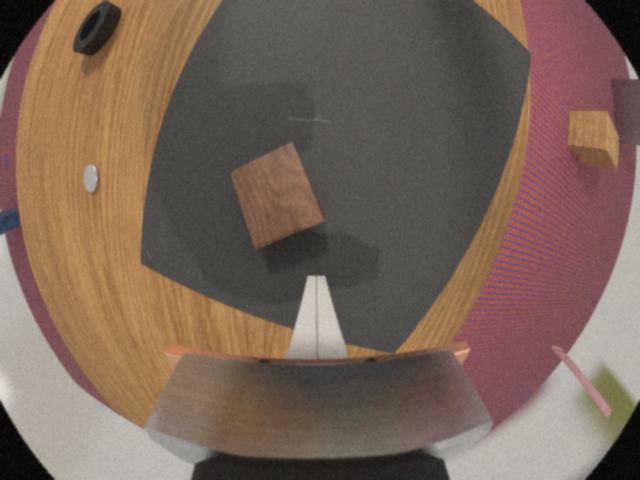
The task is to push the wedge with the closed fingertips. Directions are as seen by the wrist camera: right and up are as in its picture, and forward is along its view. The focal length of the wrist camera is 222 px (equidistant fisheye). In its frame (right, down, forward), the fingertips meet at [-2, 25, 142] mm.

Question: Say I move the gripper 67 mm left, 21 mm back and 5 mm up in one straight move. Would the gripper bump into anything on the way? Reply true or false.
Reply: false

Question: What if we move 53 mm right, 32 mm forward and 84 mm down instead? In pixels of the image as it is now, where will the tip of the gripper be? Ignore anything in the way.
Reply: [376, 362]
